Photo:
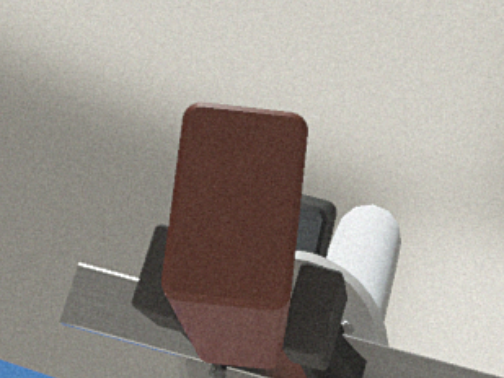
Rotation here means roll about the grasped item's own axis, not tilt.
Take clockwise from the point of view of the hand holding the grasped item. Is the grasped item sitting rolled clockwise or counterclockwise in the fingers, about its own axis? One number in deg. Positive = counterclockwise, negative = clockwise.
-10
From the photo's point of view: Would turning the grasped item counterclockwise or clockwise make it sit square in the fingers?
Clockwise
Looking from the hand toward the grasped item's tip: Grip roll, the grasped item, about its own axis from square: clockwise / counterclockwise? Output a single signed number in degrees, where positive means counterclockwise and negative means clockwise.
-10
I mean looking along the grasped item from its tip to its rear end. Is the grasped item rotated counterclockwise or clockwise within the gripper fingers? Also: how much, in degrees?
10° counterclockwise
